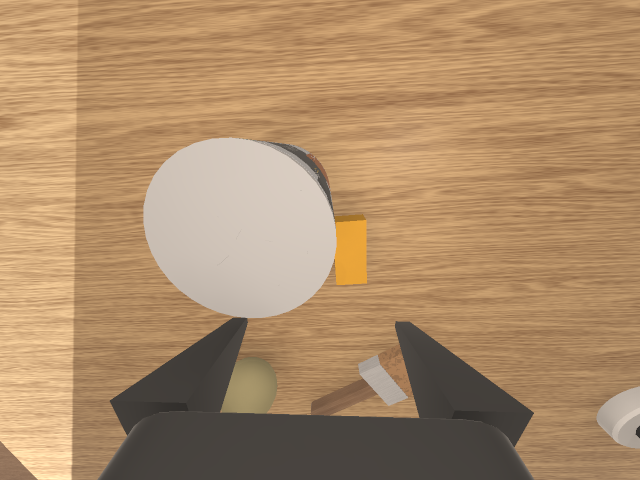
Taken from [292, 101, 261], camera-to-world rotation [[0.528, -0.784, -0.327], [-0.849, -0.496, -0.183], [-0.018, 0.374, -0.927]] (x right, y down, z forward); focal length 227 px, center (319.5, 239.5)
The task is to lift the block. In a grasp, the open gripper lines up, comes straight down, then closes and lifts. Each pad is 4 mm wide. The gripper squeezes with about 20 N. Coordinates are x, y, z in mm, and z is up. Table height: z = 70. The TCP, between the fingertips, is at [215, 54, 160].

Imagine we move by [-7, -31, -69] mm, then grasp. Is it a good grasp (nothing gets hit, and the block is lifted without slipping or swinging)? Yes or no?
No
